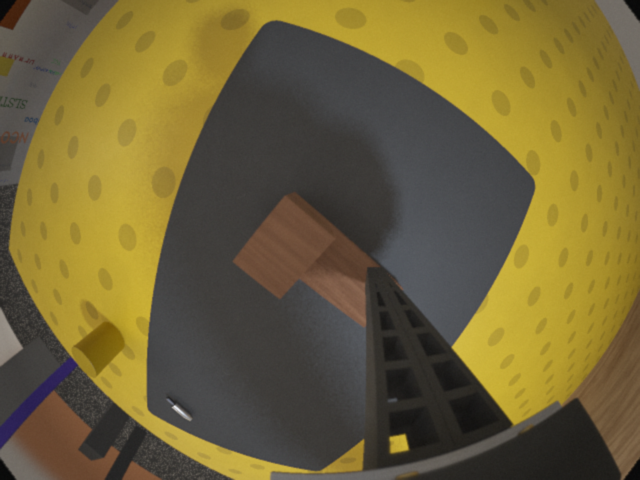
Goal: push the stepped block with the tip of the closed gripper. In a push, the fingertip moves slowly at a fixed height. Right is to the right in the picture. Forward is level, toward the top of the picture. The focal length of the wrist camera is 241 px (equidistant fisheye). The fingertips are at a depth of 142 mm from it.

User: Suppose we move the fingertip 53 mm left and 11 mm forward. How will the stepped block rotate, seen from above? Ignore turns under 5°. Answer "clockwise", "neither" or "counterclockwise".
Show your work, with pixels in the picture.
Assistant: The push goes from (373, 276) to (285, 259).
In the picture, it goes mostly left.
The center of mass is at (309, 252).
The push's line passes below the center of mass.
Pushing left, below the center of mass, turns it clockwise.
Answer: clockwise
